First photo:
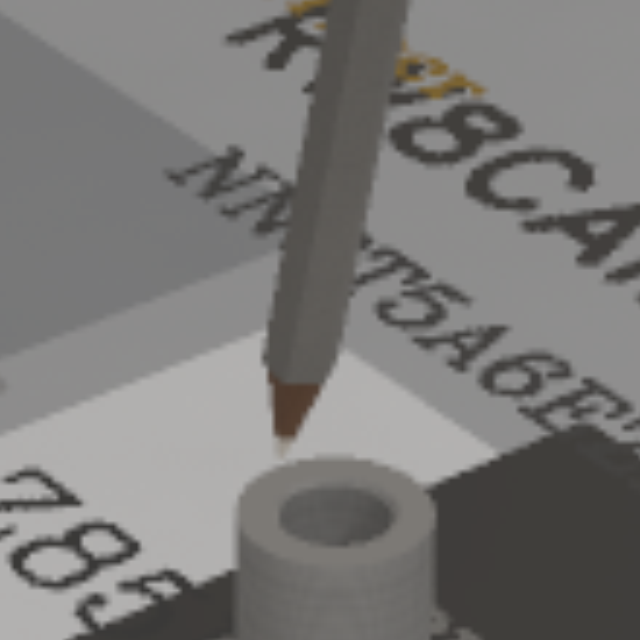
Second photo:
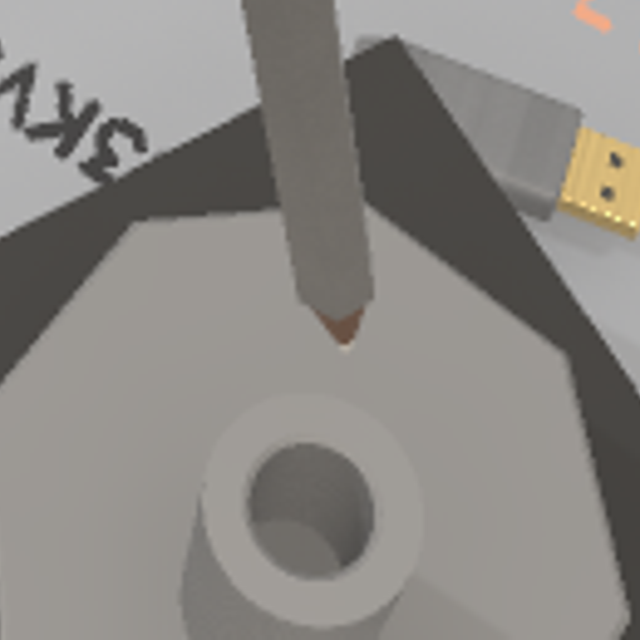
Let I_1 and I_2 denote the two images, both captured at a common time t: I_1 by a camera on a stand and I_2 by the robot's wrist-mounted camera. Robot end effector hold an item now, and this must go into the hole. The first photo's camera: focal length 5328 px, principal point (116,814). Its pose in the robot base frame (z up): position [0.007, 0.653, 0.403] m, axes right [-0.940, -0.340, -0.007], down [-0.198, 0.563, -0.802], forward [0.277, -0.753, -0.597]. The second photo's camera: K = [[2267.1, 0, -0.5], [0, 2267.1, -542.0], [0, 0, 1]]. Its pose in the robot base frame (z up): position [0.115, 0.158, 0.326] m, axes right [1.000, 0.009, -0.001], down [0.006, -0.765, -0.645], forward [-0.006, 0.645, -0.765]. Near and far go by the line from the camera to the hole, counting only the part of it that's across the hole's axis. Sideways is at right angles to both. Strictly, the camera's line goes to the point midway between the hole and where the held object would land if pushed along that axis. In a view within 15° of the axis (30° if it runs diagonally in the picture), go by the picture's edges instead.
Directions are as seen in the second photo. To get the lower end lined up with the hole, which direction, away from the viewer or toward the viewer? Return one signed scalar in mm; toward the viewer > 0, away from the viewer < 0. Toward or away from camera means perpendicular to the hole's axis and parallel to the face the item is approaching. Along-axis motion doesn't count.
10.3
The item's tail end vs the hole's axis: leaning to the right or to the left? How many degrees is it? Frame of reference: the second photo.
left, 12.6°
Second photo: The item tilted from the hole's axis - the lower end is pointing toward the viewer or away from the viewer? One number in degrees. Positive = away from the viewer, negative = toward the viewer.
-2.7
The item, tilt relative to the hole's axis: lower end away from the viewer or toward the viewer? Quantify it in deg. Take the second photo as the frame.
toward, 2.7°
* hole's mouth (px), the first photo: (335,511)
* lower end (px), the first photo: (281,455)
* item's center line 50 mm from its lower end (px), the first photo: (357,64)
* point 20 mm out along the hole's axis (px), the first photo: (339,343)
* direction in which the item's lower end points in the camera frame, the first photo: [-0.12, 0.67, 0.73]
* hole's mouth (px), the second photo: (312,506)
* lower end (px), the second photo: (346,348)
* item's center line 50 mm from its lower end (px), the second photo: (295,40)
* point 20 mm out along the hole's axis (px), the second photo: (337,438)
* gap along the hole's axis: 12.3 mm
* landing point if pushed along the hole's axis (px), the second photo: (331,393)
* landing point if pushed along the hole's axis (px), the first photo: (279,558)
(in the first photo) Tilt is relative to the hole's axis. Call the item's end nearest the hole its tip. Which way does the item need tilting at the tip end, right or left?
Right
